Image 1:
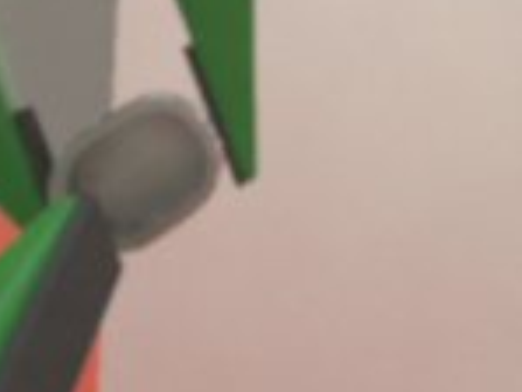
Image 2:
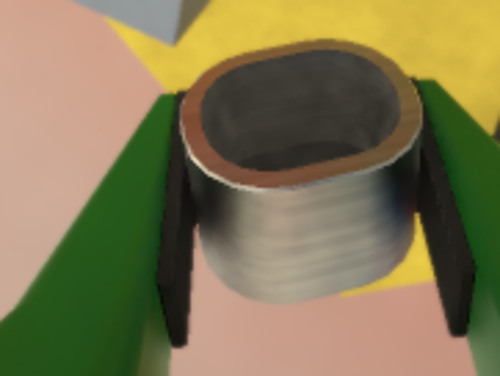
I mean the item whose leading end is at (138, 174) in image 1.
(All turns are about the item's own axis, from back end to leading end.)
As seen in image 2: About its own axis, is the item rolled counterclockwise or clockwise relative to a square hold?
Counterclockwise
